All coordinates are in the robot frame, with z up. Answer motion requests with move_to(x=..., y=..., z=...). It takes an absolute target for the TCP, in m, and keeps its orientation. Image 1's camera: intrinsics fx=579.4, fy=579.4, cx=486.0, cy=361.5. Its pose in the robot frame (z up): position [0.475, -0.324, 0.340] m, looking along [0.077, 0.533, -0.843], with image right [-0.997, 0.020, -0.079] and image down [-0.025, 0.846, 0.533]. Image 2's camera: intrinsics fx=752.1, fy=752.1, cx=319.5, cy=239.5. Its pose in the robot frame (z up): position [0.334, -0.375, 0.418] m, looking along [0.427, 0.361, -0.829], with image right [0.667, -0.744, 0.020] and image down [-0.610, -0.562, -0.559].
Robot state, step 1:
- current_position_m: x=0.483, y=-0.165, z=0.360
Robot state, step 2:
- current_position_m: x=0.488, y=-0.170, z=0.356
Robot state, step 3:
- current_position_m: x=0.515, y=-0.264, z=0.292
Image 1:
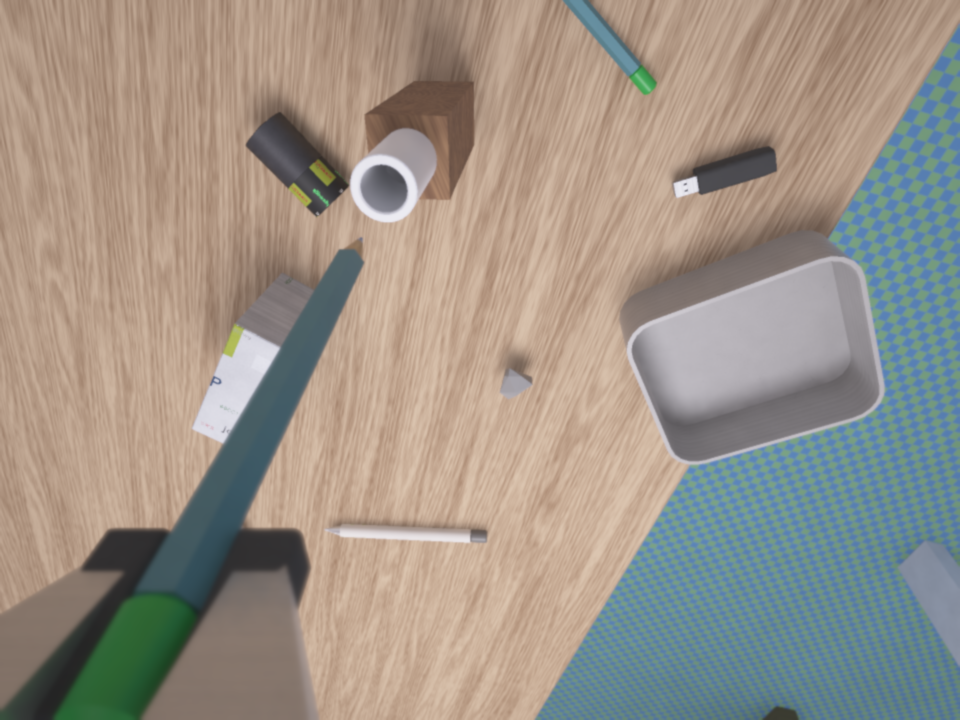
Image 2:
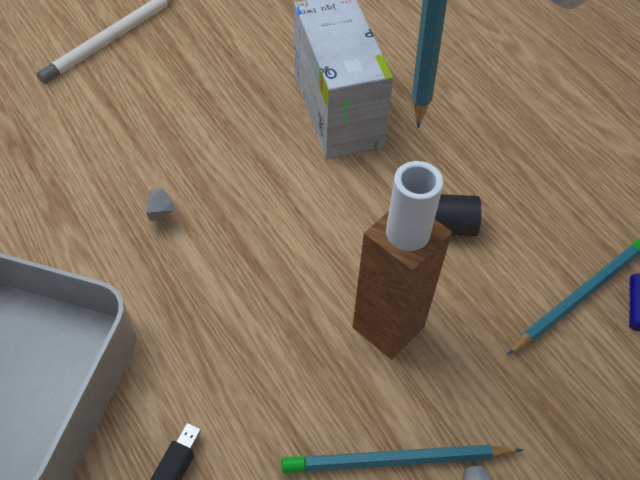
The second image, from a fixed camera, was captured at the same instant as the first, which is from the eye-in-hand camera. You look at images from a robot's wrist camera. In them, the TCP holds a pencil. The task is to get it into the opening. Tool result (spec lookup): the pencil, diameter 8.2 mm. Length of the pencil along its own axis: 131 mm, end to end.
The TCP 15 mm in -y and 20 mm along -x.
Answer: move_to(x=0.495, y=-0.279, z=0.292)
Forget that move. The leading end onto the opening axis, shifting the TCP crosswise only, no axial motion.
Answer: move_to(x=0.515, y=-0.269, z=0.292)
